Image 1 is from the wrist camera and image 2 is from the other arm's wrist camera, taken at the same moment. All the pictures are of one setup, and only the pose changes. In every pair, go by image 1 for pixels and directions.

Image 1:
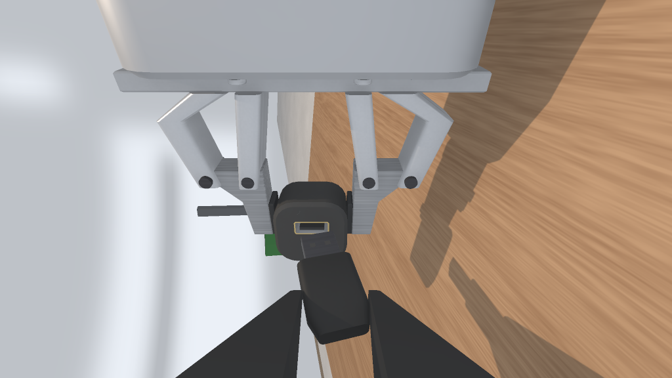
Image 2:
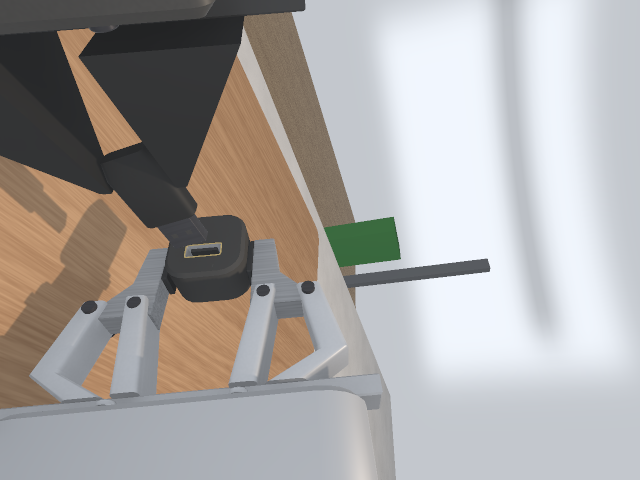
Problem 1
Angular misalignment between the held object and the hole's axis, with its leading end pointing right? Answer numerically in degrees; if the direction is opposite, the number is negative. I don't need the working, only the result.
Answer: -15

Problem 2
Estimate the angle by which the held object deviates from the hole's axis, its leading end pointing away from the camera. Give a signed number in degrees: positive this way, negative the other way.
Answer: -4
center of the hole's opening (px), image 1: x=311, y=228
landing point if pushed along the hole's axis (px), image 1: x=317, y=228

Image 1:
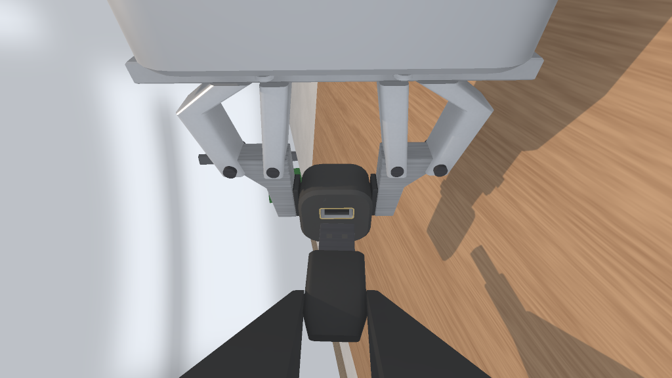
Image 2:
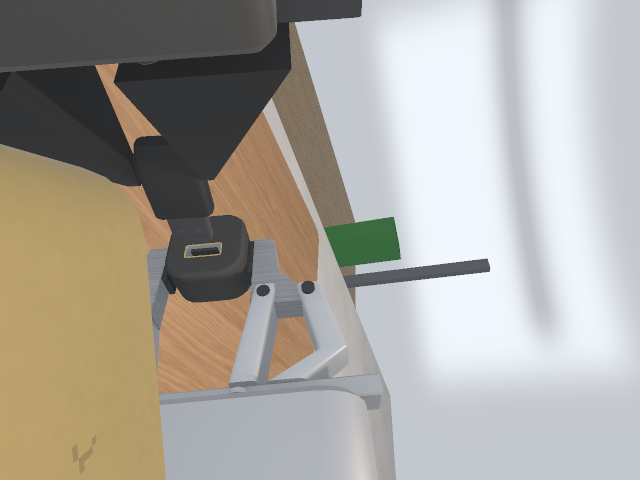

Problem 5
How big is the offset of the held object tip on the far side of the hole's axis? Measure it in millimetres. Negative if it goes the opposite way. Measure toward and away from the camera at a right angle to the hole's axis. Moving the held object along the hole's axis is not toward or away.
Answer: -1.6

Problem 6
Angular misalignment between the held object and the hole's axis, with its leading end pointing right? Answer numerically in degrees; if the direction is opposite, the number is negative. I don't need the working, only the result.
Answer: +2

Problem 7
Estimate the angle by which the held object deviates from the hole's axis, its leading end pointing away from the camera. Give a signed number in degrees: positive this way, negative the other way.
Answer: -5
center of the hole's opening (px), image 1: x=336, y=213
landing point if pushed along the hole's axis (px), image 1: x=337, y=210

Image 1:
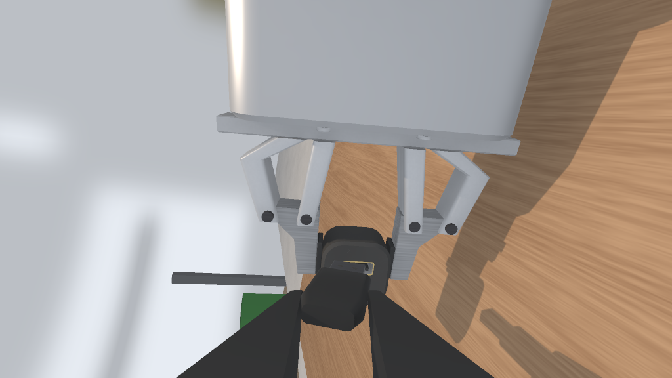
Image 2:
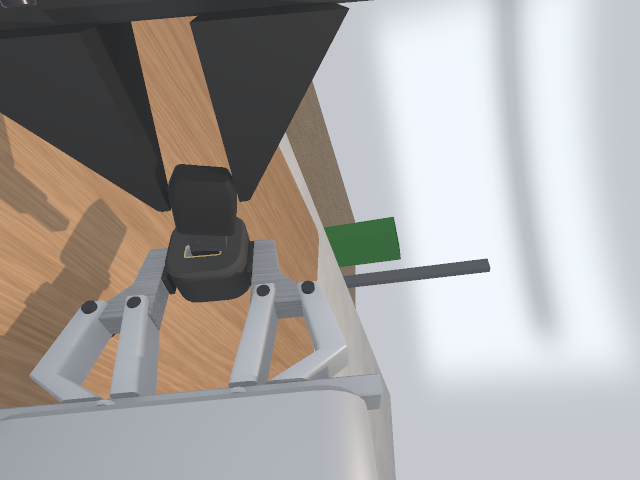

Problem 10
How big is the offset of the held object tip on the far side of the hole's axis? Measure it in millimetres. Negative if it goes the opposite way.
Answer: -4.3

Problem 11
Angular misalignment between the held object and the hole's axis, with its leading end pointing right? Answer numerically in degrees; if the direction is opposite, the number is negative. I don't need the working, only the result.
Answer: +11

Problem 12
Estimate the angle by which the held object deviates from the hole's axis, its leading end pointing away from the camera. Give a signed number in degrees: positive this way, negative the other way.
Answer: +12
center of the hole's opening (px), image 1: x=357, y=267
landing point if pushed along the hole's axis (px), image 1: x=348, y=259

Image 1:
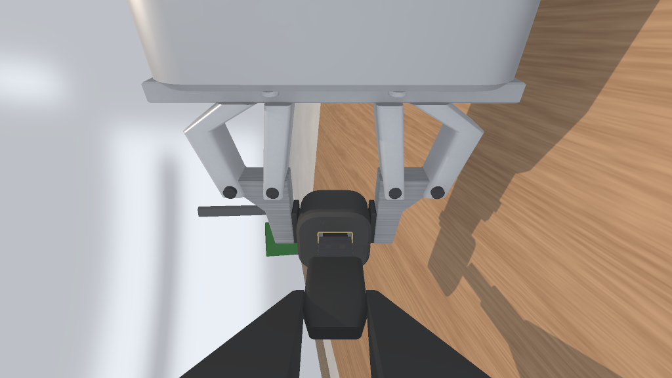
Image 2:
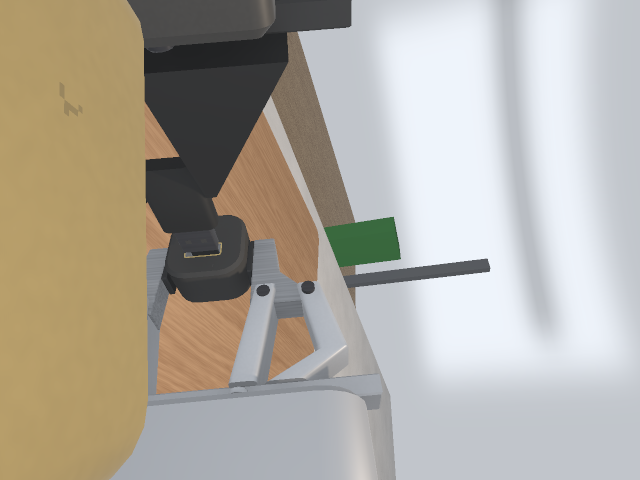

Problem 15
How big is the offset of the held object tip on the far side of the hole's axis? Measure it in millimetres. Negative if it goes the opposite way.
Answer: 0.0

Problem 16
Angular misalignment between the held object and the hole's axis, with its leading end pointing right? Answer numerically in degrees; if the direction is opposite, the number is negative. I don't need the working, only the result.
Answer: 0

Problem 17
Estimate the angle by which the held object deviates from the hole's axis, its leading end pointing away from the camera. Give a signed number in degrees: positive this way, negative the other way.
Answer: 0
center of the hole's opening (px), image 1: x=335, y=237
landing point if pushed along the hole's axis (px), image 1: x=335, y=237

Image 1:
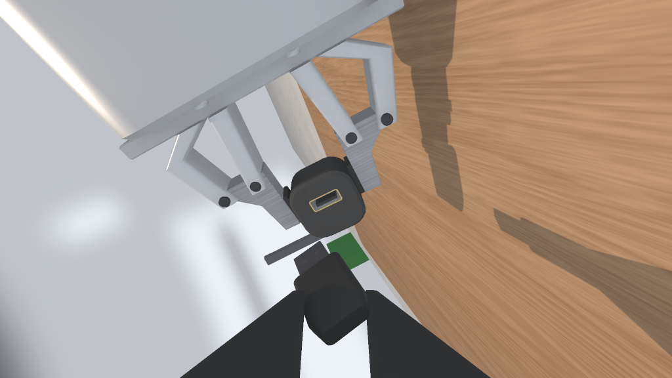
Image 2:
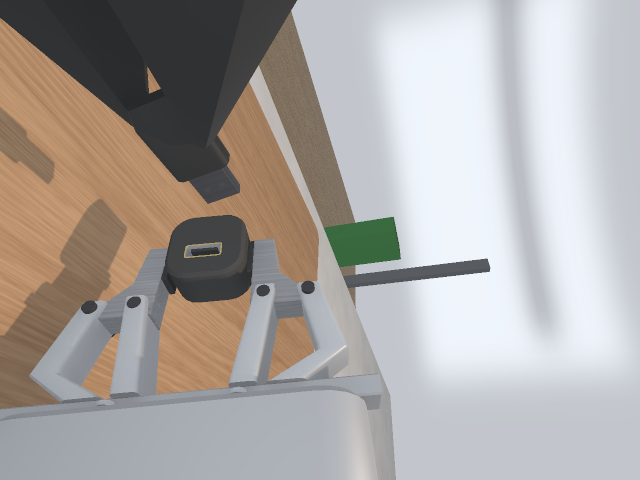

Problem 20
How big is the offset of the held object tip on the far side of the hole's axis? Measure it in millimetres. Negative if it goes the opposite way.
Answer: +11.4

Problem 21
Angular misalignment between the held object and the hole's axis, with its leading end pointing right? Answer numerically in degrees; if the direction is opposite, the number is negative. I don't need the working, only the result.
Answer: -15

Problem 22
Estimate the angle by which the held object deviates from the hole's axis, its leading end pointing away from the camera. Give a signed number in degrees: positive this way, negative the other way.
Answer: +7
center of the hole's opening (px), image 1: x=325, y=200
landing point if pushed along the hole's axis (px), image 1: x=309, y=224

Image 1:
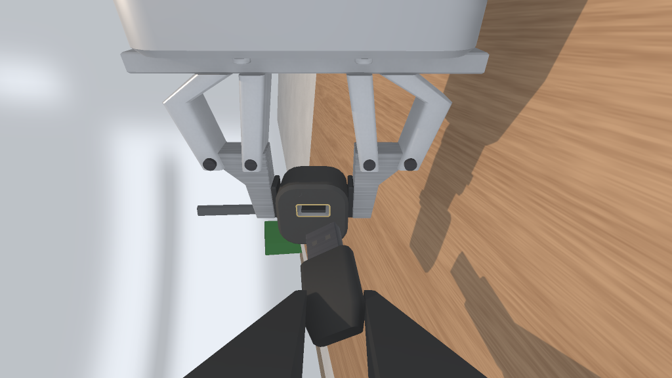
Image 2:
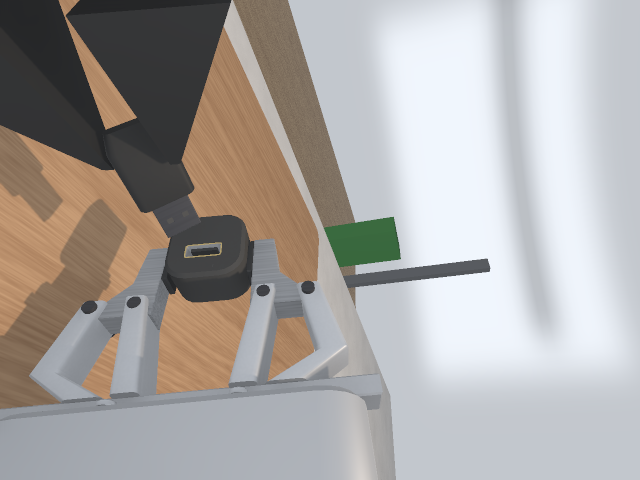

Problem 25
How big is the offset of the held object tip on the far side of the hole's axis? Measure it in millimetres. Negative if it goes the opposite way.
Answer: +1.6

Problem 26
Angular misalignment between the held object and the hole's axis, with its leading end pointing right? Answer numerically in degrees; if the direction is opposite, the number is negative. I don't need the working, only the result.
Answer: -9

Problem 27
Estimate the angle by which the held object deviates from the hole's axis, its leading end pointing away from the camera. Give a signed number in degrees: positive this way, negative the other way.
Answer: -11
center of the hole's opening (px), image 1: x=313, y=210
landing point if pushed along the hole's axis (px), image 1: x=323, y=214
